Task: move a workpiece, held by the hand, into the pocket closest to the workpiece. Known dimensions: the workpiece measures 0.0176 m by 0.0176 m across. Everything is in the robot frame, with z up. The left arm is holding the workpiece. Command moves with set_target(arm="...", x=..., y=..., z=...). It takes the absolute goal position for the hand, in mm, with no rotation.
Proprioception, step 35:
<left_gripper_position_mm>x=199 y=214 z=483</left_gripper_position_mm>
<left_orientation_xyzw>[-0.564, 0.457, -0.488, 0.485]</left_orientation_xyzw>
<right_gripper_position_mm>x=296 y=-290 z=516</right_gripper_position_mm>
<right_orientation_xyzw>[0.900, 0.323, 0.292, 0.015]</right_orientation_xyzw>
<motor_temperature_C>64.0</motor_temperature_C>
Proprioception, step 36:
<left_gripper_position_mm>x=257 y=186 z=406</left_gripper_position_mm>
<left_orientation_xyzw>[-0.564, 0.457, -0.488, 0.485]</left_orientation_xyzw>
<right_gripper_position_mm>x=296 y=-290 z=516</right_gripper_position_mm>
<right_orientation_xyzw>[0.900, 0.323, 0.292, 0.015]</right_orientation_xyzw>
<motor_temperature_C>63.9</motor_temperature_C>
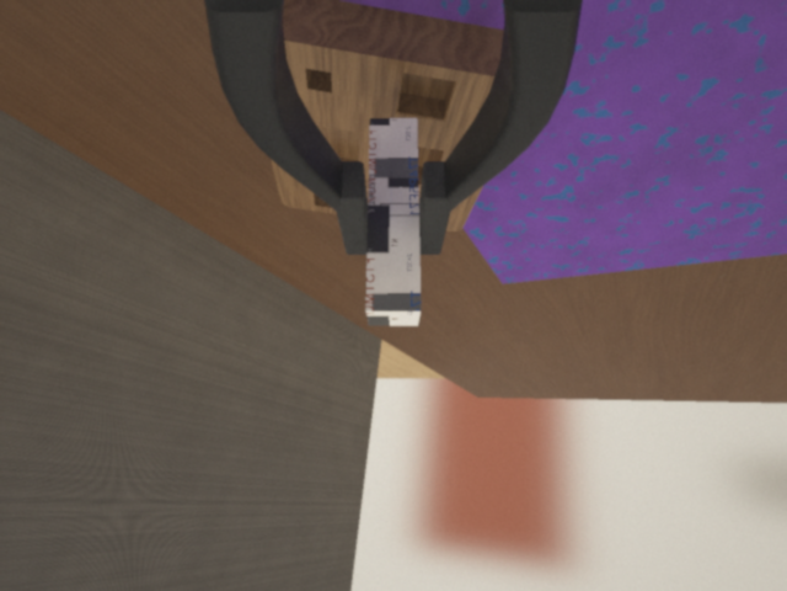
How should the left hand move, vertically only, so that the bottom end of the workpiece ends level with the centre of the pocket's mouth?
set_target(arm="left", x=257, y=186, z=384)
